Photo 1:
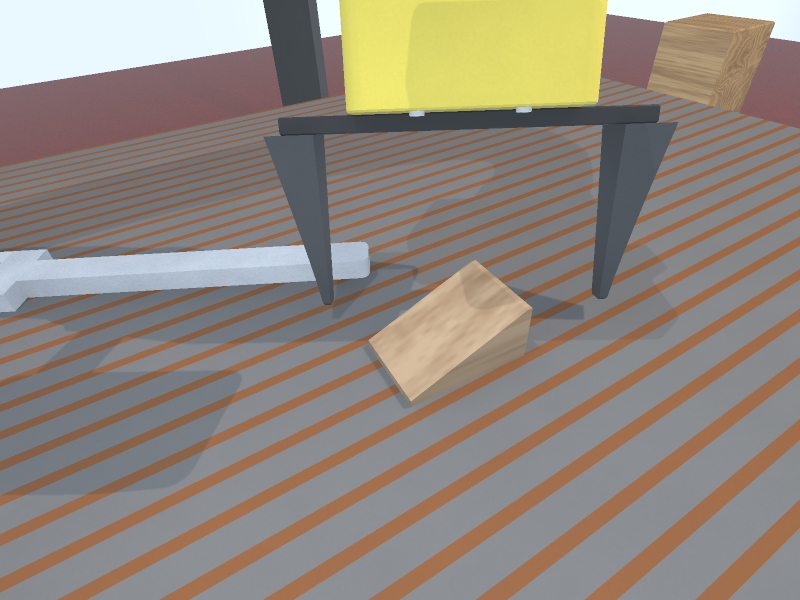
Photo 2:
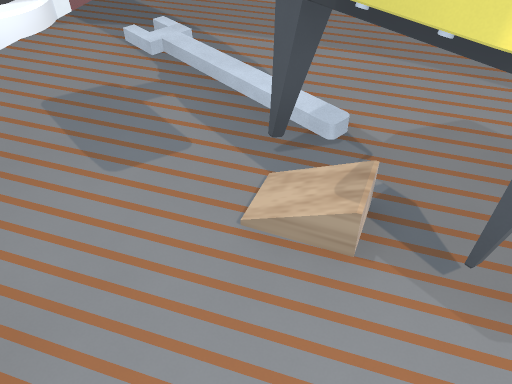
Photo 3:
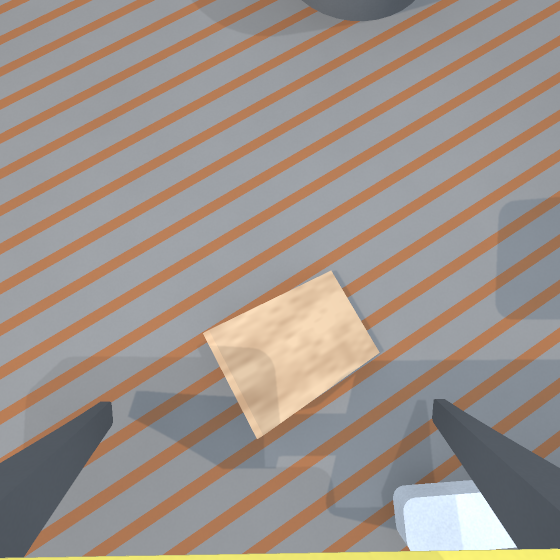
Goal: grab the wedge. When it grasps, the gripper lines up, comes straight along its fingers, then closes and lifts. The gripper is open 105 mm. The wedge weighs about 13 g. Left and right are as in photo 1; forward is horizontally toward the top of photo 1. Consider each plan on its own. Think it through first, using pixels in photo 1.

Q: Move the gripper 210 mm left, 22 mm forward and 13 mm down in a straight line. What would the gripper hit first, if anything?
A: Path of the gripper's tip: [462, 299] to [5, 306]
Height above the table: 7 mm to -6 mm
After 46 mm, a finger hits the wedge at [478, 299].
Answer: The wedge

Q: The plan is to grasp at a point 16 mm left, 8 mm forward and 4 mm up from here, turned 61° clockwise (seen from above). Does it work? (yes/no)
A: Open fingertips: [367, 226] and [500, 363]
Their height above the table: 11 mm
Way in: clear.
The fingers overlap it by 11 mm from their tips.
Width at the pads: 33 mm
Once gripped, the pads press on it head-on.
Weight: about 13 g
Center of mass: [459, 329]
The pads can hold that.
Answer: yes
